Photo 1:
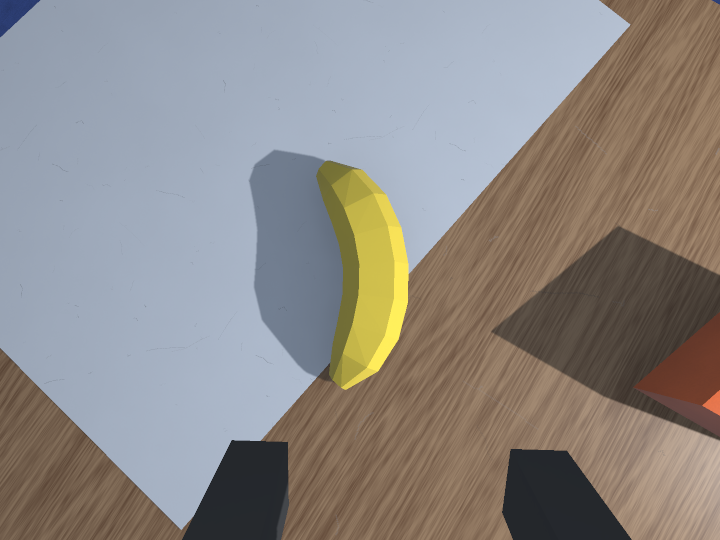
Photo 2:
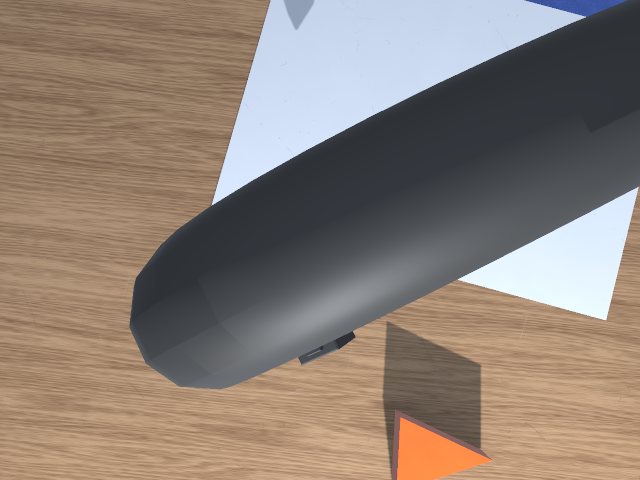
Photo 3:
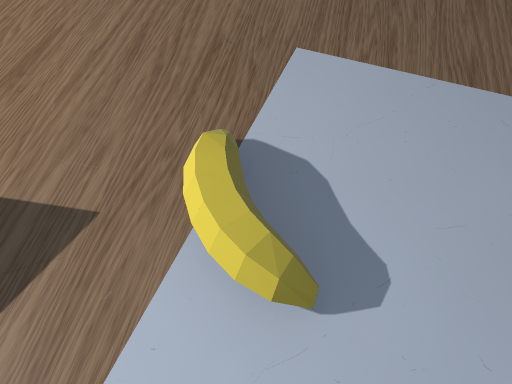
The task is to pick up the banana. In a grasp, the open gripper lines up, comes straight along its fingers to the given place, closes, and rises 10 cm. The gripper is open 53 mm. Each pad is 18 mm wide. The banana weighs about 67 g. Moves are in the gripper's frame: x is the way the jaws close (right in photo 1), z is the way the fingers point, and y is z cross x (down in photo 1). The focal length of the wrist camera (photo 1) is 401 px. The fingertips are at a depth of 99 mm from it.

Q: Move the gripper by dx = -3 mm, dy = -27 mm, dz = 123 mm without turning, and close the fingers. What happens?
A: It's held firmly, and lifts cleanly.
